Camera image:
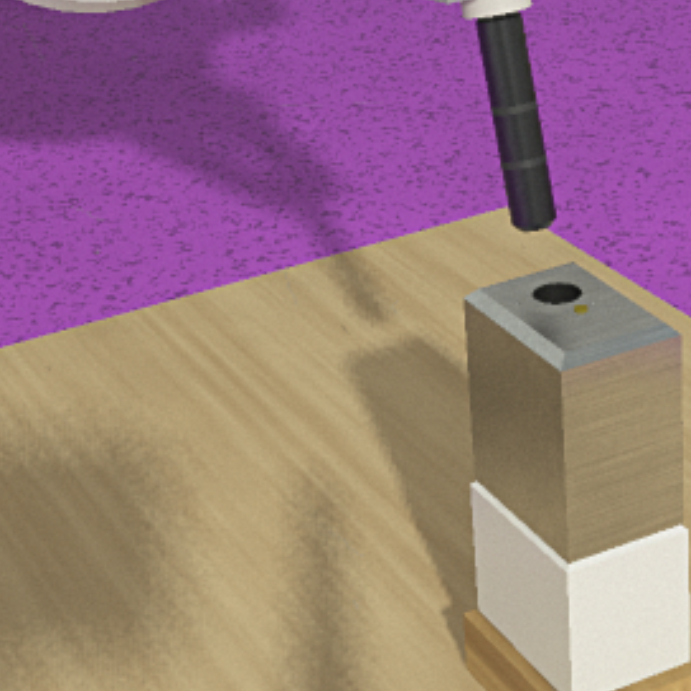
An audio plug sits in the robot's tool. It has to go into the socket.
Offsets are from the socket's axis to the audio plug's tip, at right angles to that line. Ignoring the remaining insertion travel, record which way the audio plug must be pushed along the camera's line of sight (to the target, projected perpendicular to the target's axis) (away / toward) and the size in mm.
Toward, 4.5 mm

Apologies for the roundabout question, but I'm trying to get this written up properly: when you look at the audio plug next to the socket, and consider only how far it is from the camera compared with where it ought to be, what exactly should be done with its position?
Move it closer to the camera

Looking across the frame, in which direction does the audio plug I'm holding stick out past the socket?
To the left.

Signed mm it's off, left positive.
2.6 mm

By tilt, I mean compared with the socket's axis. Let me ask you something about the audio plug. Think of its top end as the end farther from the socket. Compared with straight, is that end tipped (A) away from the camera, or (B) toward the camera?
A

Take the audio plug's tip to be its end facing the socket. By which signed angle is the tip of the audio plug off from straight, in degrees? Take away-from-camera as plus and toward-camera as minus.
-11°

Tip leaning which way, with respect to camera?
Toward the camera.

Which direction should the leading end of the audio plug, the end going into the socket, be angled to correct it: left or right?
left

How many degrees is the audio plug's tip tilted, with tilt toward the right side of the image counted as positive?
7°
